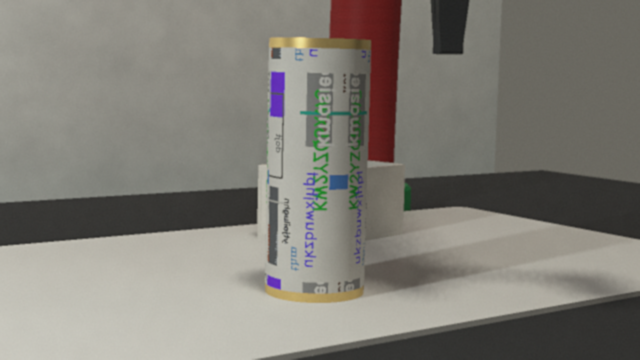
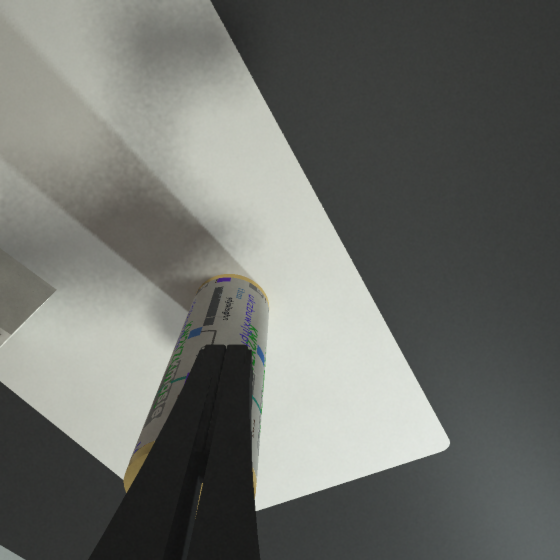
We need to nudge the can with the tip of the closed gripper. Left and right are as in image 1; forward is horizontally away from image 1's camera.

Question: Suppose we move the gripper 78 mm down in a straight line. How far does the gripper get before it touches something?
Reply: All the way
